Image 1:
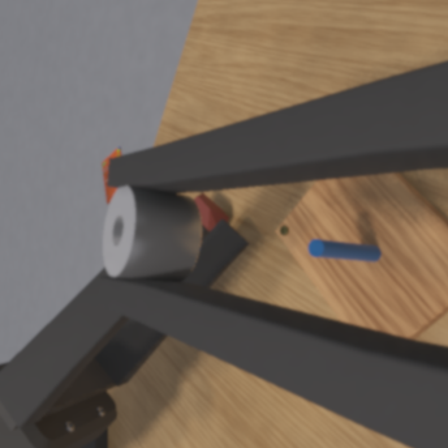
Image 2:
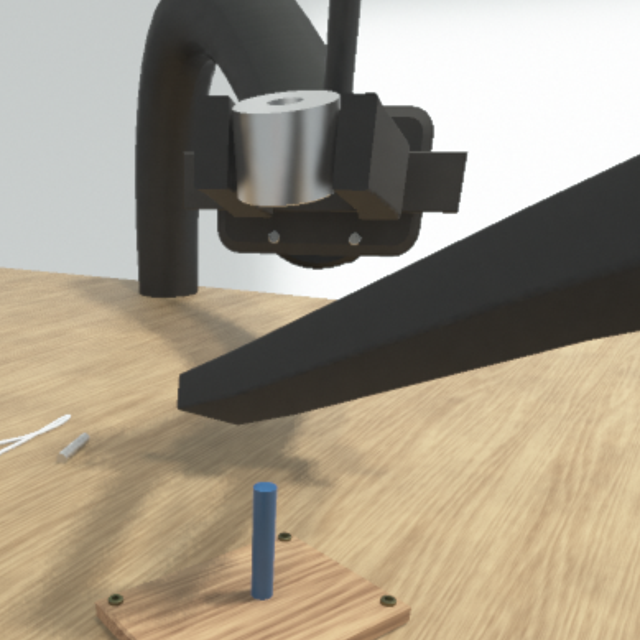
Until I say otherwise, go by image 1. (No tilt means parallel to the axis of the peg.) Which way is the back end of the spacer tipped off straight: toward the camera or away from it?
The back end is tipped away from the camera.
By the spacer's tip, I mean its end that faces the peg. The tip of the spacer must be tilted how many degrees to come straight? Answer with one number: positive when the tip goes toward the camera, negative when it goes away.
-12°
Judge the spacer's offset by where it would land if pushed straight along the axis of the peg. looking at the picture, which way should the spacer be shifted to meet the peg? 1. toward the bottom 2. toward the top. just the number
2
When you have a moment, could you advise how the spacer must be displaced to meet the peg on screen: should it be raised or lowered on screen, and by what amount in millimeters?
Raised, 1.5 mm
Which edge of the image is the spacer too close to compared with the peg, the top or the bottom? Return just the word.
bottom
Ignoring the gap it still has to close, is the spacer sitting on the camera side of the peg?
Yes
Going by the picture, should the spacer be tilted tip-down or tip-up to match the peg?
tip-up
